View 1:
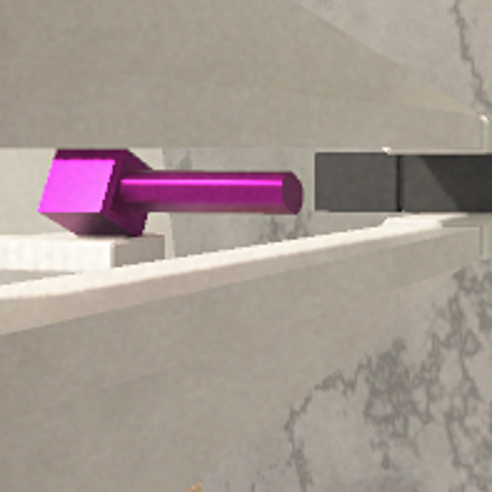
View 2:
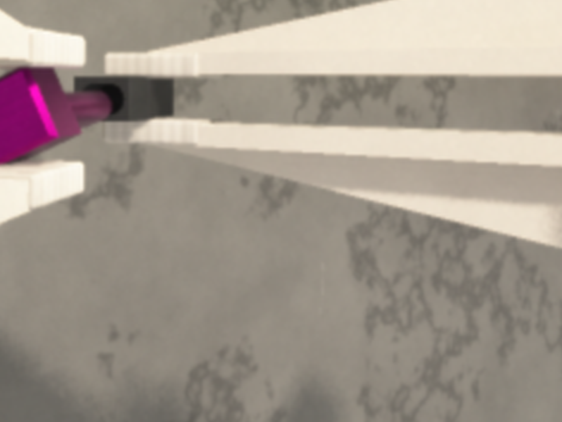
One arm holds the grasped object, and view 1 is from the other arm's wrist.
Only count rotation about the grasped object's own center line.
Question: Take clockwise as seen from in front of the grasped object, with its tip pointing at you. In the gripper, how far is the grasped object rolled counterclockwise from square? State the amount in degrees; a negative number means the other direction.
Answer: -25
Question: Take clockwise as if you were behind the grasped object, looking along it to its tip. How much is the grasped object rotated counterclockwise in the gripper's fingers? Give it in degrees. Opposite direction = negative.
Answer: 25
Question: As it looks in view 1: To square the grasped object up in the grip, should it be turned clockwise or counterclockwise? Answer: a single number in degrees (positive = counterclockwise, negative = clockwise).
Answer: 25
